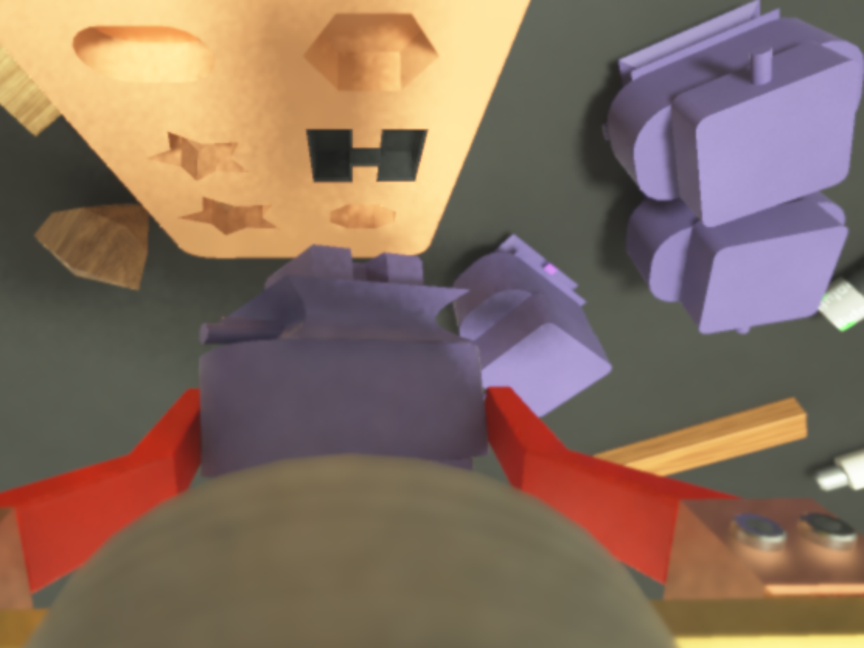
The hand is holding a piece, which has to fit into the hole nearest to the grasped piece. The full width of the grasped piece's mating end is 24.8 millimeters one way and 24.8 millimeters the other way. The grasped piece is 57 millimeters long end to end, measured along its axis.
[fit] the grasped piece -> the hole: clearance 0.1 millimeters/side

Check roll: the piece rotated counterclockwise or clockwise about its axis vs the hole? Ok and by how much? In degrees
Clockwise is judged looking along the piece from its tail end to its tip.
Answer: Clockwise, 28°

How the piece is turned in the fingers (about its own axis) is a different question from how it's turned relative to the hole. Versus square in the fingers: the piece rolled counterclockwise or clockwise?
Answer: Clockwise

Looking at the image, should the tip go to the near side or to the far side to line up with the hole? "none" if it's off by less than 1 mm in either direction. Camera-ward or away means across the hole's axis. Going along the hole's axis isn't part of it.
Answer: Far side

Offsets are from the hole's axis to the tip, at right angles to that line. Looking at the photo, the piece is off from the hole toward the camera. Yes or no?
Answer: Yes

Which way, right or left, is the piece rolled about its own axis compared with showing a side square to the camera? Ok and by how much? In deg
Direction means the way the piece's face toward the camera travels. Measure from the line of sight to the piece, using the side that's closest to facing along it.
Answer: Right, 28°

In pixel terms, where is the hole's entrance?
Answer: x=365, y=158

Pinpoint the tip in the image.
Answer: x=340, y=267

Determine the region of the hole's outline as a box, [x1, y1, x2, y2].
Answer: [310, 130, 424, 181]

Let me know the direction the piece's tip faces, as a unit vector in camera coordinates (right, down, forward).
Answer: [-0.07, -0.98, 0.18]

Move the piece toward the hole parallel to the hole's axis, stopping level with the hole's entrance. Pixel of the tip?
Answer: x=339, y=140

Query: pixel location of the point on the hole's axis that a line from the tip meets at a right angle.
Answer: x=367, y=277

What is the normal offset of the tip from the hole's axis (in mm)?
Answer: 10.5 mm
